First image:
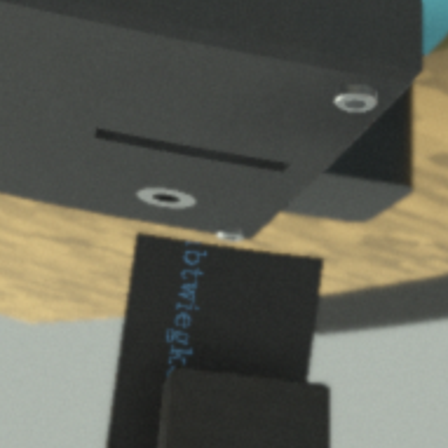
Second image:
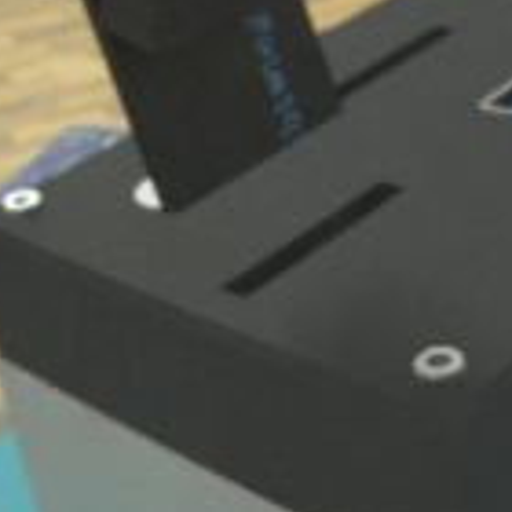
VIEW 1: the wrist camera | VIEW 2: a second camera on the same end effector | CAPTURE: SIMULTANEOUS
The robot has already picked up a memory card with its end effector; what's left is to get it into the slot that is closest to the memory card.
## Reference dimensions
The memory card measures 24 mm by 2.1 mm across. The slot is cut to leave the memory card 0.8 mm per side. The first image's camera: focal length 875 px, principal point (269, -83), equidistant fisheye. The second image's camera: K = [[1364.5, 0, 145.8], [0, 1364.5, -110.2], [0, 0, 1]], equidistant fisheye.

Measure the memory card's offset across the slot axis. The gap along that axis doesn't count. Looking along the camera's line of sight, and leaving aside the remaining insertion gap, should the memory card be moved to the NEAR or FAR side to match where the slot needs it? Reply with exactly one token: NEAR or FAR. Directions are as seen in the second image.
FAR
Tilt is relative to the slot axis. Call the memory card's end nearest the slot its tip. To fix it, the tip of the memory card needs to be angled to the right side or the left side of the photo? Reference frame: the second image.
It needs to be angled to the left side.
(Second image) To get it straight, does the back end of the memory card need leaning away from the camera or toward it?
Toward the camera
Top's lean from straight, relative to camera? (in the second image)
11° away from the camera.
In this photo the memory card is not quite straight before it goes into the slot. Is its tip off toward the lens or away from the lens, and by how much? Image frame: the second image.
Toward the lens, 11°
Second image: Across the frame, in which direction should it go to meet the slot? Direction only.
right
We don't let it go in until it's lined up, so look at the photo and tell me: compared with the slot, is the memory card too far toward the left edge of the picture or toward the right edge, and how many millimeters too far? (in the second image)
Toward the left edge, 4.7 mm
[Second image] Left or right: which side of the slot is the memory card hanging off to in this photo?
left
